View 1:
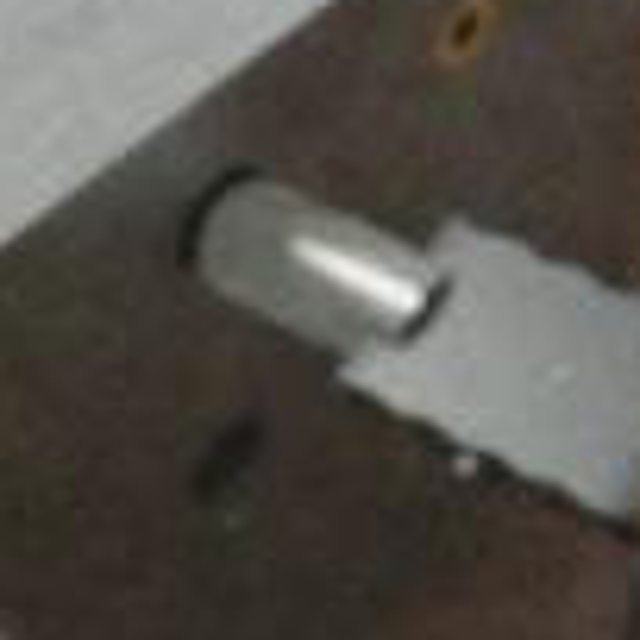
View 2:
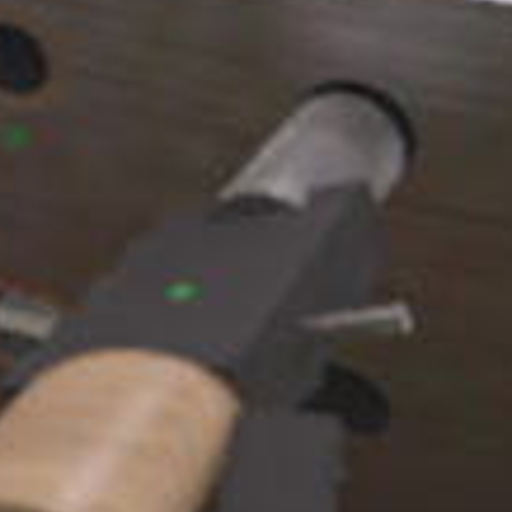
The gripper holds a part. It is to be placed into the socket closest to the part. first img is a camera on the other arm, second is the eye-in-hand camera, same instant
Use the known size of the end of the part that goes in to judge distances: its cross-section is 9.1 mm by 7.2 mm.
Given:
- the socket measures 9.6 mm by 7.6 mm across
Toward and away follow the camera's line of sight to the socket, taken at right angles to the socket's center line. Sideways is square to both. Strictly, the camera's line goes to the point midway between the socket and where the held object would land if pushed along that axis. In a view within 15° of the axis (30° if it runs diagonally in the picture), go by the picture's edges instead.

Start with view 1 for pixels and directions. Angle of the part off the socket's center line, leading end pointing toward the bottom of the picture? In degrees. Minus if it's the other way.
6
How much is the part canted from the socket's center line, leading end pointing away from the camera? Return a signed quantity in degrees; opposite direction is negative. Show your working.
If it were straight, the part would be seen about 61° from end-on
It's seen about 51° from end-on
Its tail end leans 61 - 51 = 10° nearer to the camera, so its leading end points further from the camera
Answer: 10
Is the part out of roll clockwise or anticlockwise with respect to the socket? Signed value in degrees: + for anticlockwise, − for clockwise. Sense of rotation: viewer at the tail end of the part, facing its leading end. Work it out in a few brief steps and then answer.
Across its leading end, its midline runs from [208, 280] to [273, 191]
Matched to the socket, that would run from [201, 266] to [280, 205]
So it's rolled about 23° anticlockwise
Answer: 23
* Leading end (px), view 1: [241, 235]
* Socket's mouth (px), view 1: [219, 219]
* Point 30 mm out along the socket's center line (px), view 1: [521, 419]
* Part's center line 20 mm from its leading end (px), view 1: [435, 328]
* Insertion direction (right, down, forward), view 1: [-0.74, -0.51, 0.43]
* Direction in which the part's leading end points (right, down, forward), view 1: [-0.72, -0.38, 0.58]
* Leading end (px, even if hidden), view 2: [344, 148]
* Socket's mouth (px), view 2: [354, 133]
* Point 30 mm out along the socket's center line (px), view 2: [229, 373]
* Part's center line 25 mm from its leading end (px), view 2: [241, 282]
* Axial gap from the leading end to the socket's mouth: 2.4 mm
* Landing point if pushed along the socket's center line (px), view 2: [353, 132]
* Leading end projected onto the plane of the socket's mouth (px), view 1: [218, 220]
